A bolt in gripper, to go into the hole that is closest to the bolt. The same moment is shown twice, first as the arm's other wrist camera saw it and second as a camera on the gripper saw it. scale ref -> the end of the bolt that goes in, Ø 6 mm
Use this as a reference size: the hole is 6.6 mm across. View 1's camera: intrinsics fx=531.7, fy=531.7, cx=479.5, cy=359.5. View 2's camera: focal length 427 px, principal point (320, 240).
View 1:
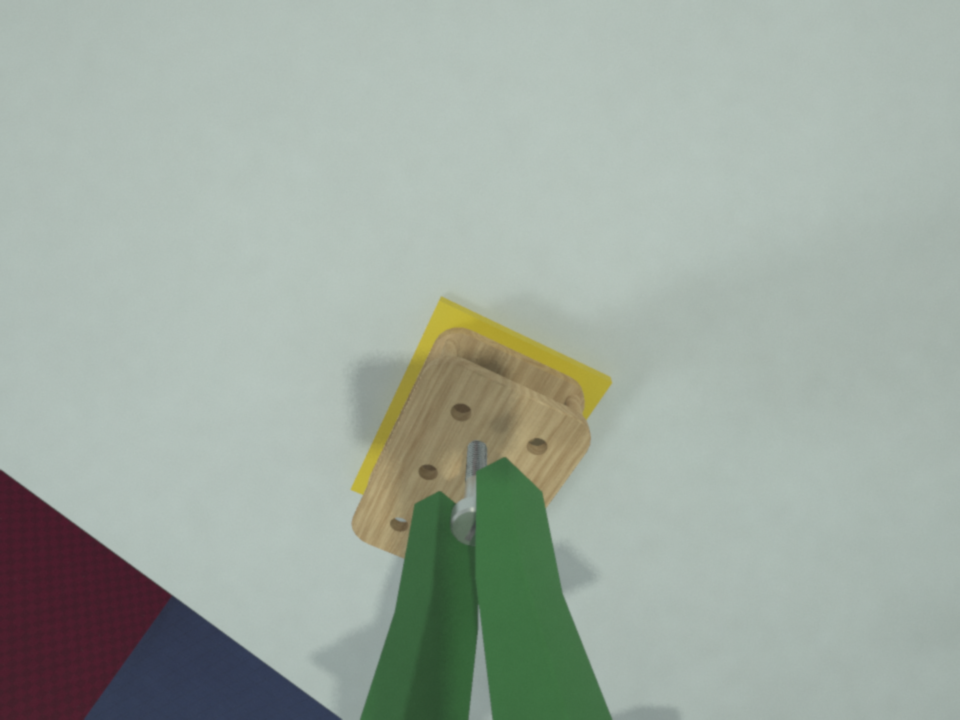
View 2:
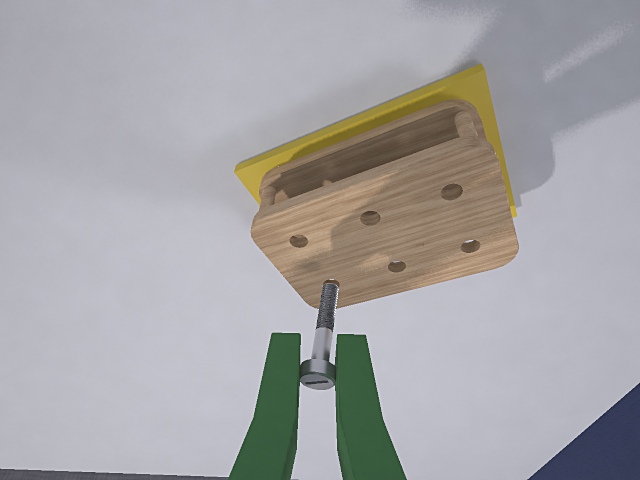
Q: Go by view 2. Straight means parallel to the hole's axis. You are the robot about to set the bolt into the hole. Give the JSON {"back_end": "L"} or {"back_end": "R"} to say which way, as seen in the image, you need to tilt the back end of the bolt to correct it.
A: {"back_end": "R"}
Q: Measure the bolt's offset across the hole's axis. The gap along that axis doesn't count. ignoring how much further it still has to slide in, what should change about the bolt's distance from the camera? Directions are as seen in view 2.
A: make it farther
